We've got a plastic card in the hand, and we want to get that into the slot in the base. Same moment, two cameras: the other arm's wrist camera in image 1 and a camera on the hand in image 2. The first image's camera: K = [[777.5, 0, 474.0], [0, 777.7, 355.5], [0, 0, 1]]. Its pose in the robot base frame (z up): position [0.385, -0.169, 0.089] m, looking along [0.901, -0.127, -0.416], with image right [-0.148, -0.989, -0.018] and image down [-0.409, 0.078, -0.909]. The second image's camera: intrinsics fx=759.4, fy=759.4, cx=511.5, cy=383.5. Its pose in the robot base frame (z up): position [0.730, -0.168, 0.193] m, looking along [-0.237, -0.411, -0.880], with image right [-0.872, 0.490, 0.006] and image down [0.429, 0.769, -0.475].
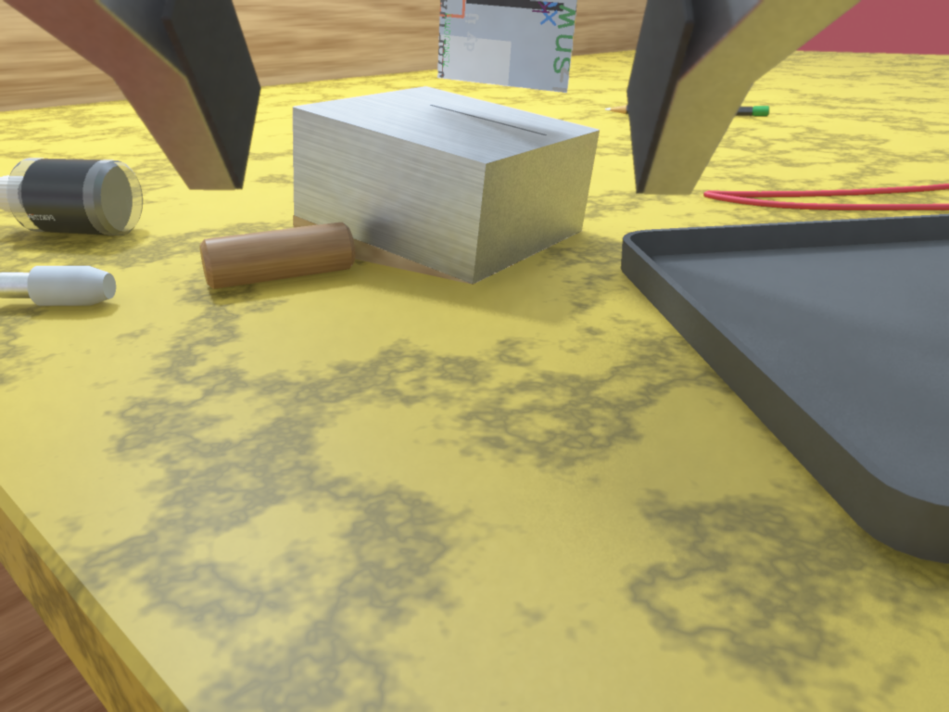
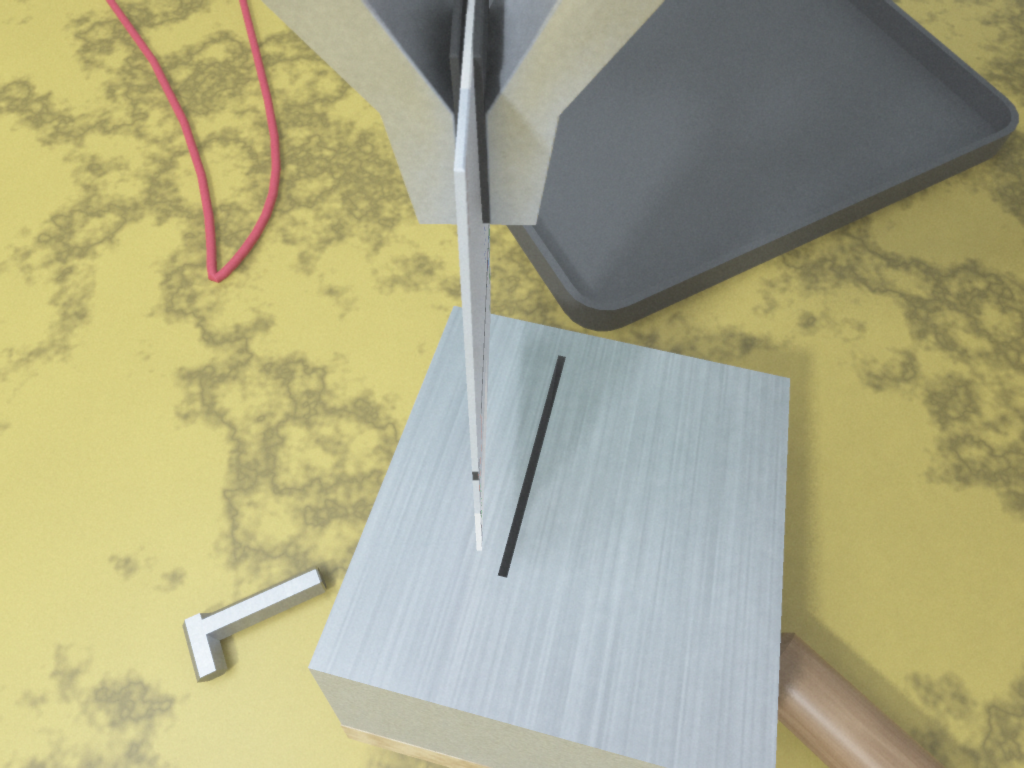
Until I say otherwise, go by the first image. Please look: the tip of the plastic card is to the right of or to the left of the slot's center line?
Right
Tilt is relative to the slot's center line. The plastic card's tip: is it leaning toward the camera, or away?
toward
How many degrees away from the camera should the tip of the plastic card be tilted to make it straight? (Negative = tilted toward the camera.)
2°
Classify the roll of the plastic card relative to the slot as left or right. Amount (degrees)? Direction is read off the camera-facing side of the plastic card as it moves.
Right, 13°
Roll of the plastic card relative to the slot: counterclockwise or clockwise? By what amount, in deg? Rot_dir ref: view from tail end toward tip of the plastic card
Counterclockwise, 13°
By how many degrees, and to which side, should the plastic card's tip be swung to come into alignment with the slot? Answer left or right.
3 degrees, left
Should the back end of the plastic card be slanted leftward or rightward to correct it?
It should be slanted rightward.
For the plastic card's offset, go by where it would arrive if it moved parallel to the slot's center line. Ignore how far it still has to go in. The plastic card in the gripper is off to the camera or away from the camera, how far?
Away from the camera, 9.9 mm.
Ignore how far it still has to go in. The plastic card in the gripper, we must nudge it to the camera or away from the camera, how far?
To the camera, 9.9 mm.
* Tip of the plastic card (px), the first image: (500, 85)
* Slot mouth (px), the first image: (485, 119)
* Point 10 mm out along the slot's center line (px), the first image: (488, 92)
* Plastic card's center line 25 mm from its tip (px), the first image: (505, 15)
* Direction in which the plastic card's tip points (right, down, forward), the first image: [-0.06, 0.89, 0.45]
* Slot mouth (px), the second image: (535, 455)
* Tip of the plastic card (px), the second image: (484, 419)
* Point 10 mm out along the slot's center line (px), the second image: (538, 429)
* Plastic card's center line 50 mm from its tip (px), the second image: (479, 239)
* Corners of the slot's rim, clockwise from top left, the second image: (557, 356), (565, 358), (507, 575), (498, 572)
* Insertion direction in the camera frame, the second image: [-0.04, 0.59, 0.80]
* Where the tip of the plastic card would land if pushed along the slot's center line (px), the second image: (483, 450)
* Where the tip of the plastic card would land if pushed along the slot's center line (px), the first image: (497, 115)
